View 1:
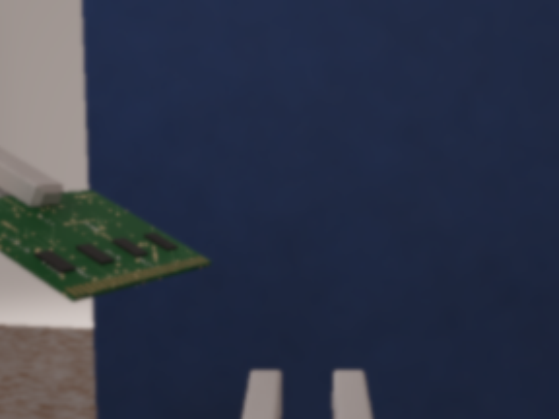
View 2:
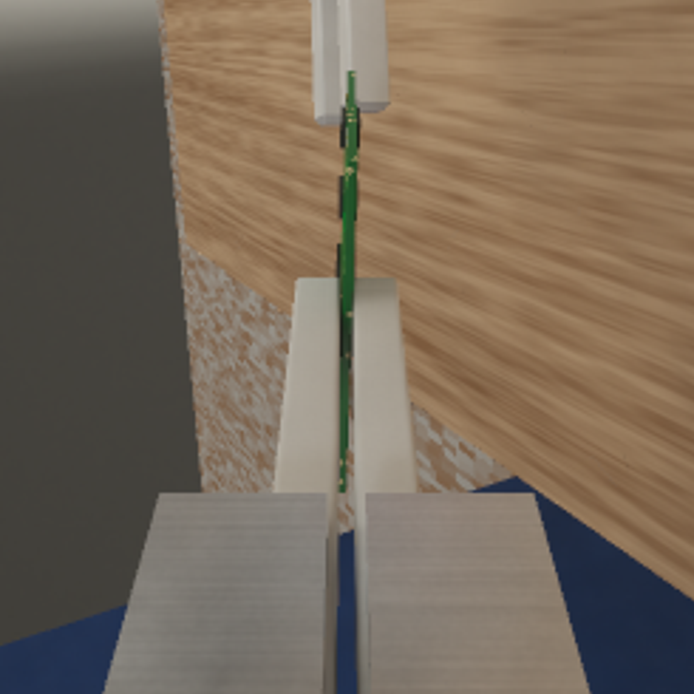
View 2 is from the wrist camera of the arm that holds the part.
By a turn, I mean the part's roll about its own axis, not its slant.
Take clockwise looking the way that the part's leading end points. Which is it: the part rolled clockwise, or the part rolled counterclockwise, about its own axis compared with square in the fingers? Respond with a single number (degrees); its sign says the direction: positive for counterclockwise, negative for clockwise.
-1.8
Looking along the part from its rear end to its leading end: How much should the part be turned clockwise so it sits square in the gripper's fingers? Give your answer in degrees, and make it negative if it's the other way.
-1.8
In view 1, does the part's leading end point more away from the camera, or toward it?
Toward
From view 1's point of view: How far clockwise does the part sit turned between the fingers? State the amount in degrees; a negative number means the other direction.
-1.8
